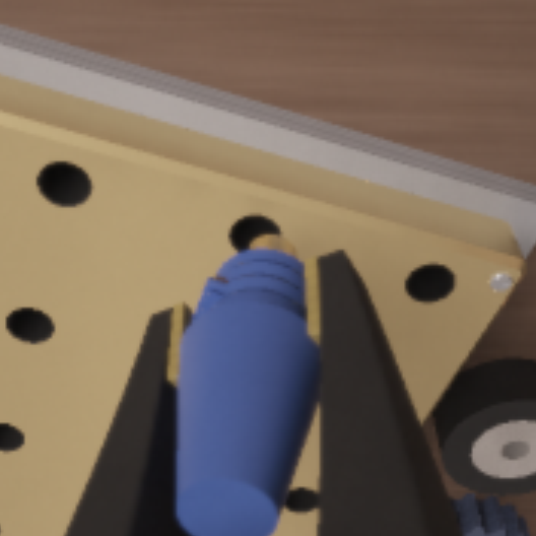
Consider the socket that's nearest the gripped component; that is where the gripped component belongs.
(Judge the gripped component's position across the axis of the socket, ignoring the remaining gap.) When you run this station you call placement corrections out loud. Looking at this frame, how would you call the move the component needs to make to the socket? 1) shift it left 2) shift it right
1
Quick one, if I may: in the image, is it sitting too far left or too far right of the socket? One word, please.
right
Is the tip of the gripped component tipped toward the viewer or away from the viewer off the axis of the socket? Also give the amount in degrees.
Away, 5 degrees
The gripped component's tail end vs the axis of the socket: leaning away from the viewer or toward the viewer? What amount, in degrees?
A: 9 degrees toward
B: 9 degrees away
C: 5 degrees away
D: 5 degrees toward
D
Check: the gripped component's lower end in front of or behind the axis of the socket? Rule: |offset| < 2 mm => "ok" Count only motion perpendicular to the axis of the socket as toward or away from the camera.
In front
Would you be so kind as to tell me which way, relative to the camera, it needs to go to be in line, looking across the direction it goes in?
Away from the camera
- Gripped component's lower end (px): x=272, y=254
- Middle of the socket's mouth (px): x=255, y=236
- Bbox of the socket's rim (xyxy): [230, 216, 279, 255]
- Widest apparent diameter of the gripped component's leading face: 48 px
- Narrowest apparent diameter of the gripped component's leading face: 40 px
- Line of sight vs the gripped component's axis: 34 degrees
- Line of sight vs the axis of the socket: 37 degrees
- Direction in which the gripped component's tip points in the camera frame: [0.11, -0.53, 0.84]
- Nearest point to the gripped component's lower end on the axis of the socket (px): x=255, y=272
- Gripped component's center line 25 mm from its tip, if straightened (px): x=274, y=344
